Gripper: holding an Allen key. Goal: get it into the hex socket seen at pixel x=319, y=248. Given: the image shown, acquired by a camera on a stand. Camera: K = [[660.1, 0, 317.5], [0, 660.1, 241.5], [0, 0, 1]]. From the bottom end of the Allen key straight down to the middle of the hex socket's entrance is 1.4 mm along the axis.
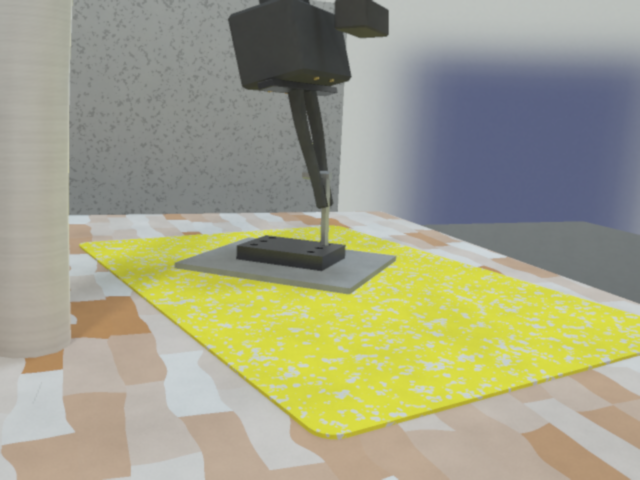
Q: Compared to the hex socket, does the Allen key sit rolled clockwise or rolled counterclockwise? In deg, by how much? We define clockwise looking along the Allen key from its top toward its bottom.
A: Unclear from this view: probably between 13° clockwise and 40° counterclockwise. A closer look or another angle would help.
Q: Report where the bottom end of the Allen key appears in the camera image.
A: (324, 245)
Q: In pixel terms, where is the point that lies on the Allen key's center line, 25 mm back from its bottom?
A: (325, 217)
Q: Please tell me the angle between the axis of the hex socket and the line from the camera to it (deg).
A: 78
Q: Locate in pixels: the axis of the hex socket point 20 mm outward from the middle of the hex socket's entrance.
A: (320, 226)
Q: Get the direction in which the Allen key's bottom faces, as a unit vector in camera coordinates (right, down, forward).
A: [-0.03, 0.99, 0.16]
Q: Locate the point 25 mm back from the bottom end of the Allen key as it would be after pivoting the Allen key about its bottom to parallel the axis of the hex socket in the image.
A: (325, 217)
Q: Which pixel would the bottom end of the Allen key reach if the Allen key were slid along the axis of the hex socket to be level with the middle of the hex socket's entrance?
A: (324, 246)
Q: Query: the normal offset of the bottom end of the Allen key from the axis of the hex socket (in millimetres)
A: 7.9
